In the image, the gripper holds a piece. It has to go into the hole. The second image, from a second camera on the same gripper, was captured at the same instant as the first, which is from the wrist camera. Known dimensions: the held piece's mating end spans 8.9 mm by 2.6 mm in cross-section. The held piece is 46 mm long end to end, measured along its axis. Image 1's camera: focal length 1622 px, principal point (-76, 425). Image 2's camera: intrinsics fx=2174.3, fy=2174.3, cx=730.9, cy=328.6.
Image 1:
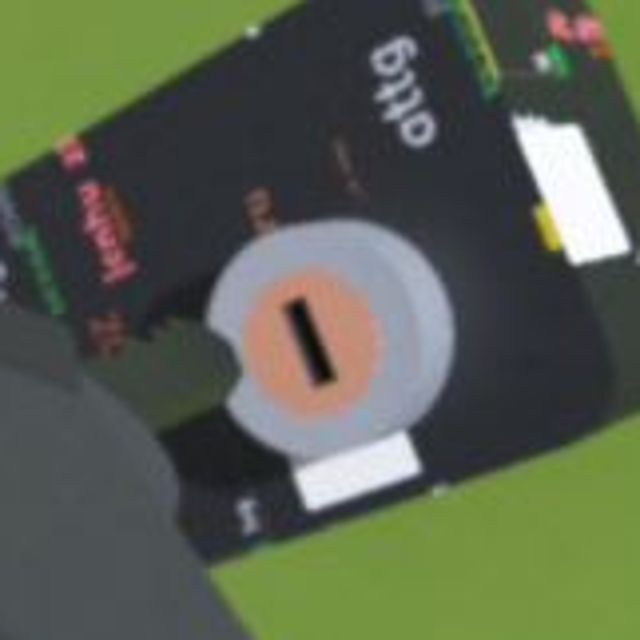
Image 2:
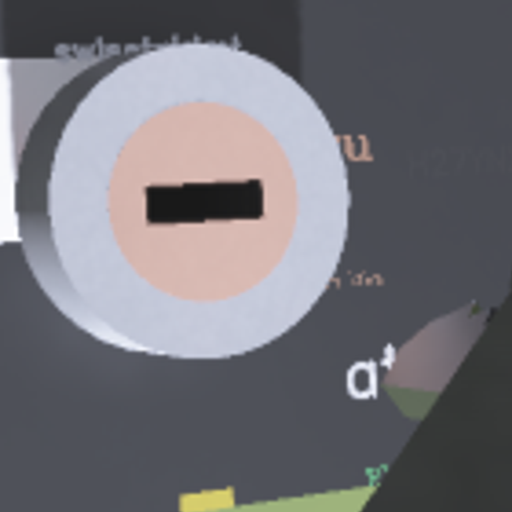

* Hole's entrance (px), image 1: (309, 342)
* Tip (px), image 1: (212, 346)
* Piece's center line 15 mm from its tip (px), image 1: (111, 387)
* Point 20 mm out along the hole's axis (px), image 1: (206, 368)
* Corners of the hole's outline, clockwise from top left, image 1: (279, 305), (304, 294), (338, 380), (313, 390)
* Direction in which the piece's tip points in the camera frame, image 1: [0.63, -0.24, 0.74]
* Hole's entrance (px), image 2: (205, 202)
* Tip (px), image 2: (426, 352)
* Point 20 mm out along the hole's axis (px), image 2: (322, 204)
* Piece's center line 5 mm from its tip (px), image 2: (459, 355)
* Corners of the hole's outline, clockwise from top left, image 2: (144, 185), (261, 179), (264, 218), (147, 226)
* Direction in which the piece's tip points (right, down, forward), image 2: [-0.52, -0.03, 0.85]
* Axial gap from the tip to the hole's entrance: 33.1 mm
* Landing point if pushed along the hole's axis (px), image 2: (216, 324)
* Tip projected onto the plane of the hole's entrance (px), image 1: (387, 305)
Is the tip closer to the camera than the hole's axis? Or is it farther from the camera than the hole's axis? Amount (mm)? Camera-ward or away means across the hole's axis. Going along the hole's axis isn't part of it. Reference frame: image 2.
Farther, 1.6 mm
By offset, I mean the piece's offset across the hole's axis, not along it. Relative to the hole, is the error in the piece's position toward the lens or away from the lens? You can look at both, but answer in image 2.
Away from the lens
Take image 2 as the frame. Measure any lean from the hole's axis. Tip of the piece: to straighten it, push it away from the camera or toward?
Toward
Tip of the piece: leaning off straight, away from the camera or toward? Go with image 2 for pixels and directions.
Away
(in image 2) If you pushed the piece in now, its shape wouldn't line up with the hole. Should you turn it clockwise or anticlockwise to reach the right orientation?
Turn it clockwise.
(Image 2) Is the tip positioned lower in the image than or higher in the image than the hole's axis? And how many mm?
Lower, 9.1 mm
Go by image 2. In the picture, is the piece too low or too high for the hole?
It's too low in the picture.
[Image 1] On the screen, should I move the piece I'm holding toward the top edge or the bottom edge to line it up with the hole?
bottom
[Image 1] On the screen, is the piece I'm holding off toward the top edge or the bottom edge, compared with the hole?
top
